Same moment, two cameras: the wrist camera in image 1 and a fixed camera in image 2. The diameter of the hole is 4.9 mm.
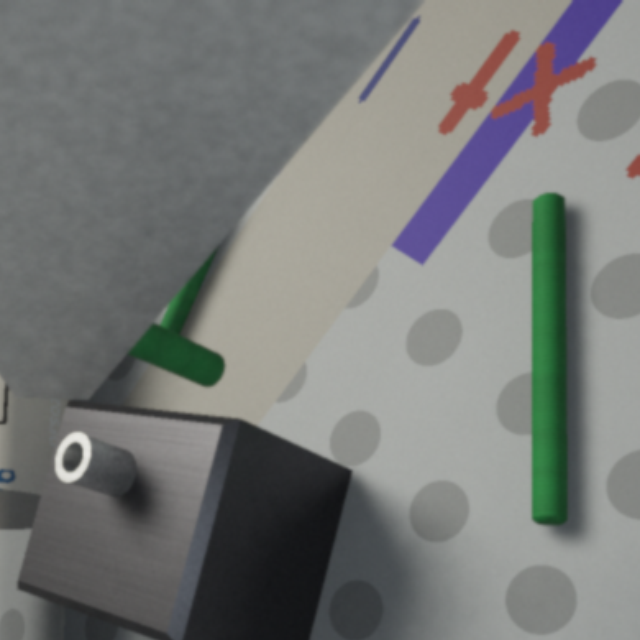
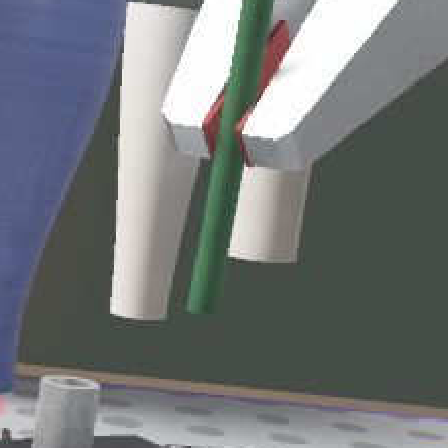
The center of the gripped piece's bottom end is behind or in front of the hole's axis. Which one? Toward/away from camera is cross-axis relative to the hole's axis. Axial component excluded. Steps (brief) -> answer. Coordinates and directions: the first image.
The first image: tip at [213, 371], hole at [72, 457]
The second image: tip at [201, 315], hole at [70, 382]
Let g be the gap along the axis, d the offset away from the first image's camera, and s the offset downward in the first image
s ≈ -17.8 mm
In the first image it looks -12.8 mm out along the axis: 0.77 g + 0.63 d + 0.05 s = -12.8
In the second image it looks 17.5 mm across the axis (right is positive): -0.92 d + 0.4 s = 17.5
Solving: g = 6.4 mm, d = -26.8 mm
Answer: In front
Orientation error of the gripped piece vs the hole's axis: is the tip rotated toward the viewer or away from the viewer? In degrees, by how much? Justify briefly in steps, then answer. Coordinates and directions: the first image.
If it were straight, the gripped piece would be seen about 45° from end-on
It's seen about 43° from end-on
Its rear end leans 45 - 43 = 2° toward the viewer, so its tip points away from the viewer
Answer: Away, 2 degrees
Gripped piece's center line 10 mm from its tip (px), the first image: [159, 346]
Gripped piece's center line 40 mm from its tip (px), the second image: [251, 40]
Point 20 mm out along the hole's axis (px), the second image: [91, 227]
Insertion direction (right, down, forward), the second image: [-0.14, 0.98, 0.10]
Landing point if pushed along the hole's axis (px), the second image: [195, 360]
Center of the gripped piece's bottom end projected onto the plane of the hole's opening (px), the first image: [246, 387]
